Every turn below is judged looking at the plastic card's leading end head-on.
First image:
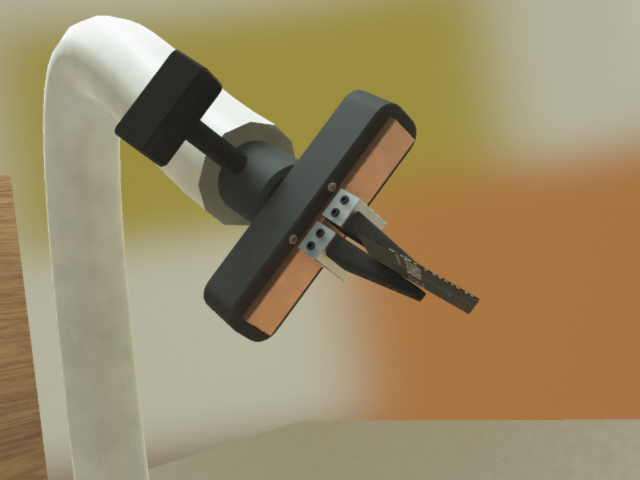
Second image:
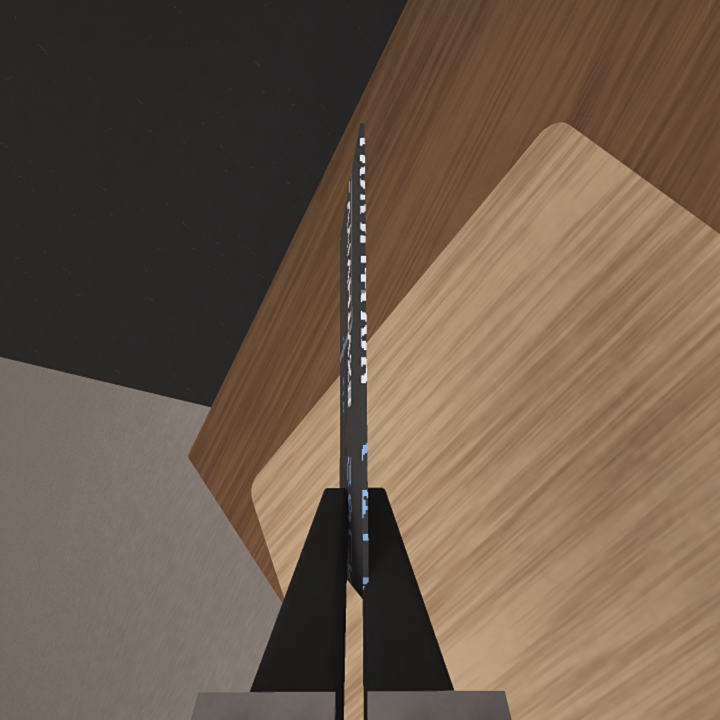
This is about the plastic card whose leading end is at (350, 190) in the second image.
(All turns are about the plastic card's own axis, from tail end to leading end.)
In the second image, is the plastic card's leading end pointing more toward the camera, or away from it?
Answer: Away
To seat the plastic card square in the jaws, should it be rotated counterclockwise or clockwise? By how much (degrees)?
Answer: Clockwise, 5.9 degrees
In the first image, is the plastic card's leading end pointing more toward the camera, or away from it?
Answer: Toward
